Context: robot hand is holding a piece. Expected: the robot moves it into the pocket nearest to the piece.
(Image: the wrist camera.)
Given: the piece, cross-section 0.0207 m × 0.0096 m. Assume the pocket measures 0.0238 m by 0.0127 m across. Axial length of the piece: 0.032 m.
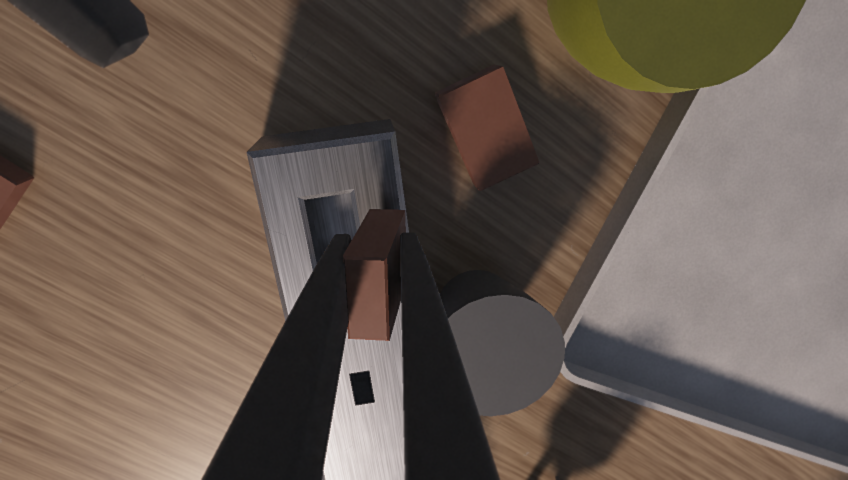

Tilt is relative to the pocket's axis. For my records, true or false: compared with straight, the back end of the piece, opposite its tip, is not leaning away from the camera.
False
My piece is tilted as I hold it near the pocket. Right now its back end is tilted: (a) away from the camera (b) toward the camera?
a
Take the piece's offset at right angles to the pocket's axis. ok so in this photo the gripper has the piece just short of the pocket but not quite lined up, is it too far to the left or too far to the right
too far to the right
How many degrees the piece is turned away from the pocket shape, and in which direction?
6.5° clockwise
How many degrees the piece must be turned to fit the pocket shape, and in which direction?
6.5° counterclockwise
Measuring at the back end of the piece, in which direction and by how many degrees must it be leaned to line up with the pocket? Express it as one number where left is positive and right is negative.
-11.5°
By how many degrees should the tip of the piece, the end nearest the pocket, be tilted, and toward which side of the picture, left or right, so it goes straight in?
11.5° to the left
